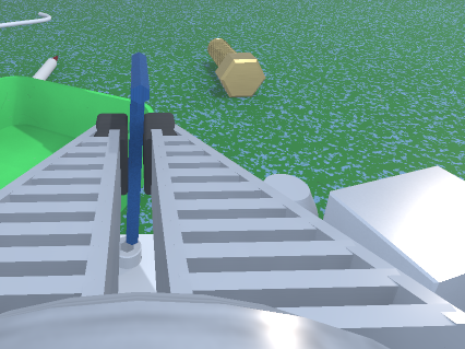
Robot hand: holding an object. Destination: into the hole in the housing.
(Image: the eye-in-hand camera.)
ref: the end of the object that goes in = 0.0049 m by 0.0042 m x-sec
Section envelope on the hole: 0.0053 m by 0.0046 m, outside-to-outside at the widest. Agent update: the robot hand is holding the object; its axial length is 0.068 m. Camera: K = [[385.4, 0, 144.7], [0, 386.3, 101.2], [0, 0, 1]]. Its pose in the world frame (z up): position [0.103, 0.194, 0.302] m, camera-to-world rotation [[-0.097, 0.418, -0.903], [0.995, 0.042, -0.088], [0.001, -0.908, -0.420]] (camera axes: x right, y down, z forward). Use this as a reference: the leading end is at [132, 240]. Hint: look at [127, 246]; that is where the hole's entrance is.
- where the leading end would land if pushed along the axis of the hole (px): [132, 241]
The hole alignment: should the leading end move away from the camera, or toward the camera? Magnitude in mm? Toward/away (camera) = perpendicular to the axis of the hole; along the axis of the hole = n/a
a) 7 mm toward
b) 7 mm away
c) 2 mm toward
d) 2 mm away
c
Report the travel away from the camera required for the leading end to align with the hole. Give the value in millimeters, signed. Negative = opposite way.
-2
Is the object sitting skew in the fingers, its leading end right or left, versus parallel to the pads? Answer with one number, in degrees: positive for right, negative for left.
-2
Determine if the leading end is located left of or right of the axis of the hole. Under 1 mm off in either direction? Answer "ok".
right
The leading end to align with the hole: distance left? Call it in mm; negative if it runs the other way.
+2
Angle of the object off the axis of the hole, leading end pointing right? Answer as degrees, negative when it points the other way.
-2
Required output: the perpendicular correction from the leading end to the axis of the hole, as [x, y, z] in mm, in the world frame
[2.3, -1.4, 0.0]
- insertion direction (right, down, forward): [0.00, 0.91, 0.42]
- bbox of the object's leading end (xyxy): [125, 235, 138, 245]
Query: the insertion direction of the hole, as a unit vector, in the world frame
[0.00, 0.00, -1.00]
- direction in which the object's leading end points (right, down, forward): [-0.04, 0.91, 0.41]
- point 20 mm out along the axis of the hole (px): [125, 199]
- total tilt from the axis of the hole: 3 degrees
